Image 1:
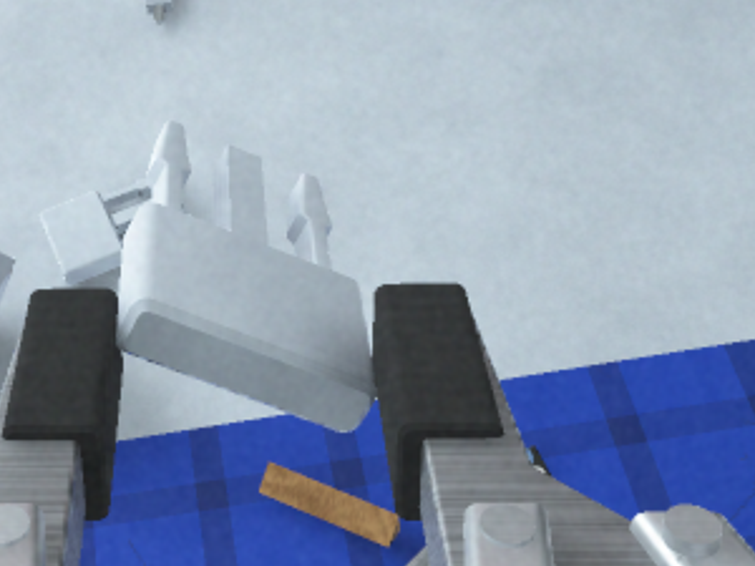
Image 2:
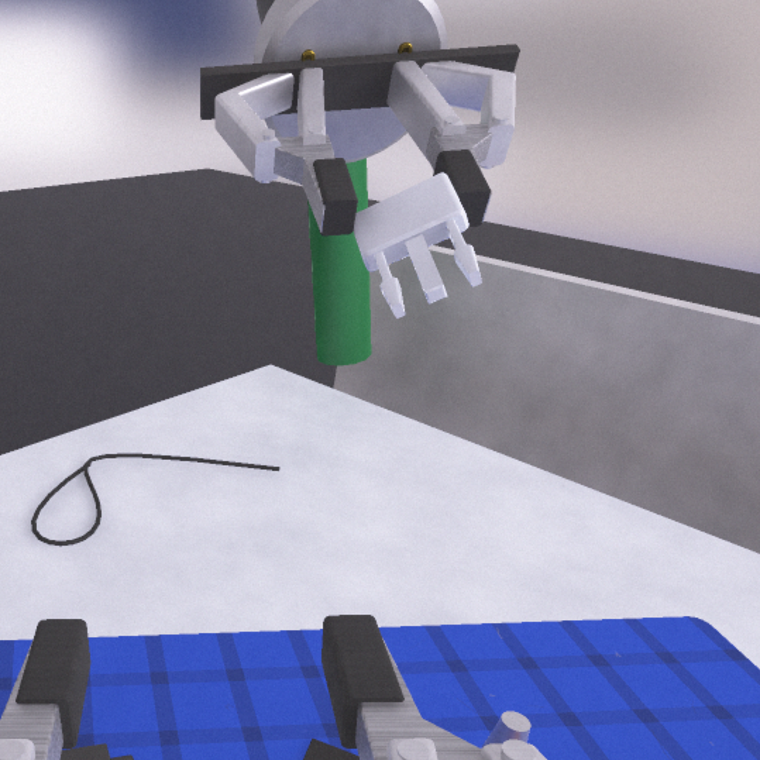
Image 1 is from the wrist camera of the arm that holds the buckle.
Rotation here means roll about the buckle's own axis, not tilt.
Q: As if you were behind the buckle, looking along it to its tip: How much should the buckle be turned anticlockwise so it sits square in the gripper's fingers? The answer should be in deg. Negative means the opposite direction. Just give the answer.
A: 26

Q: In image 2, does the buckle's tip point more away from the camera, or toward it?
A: toward
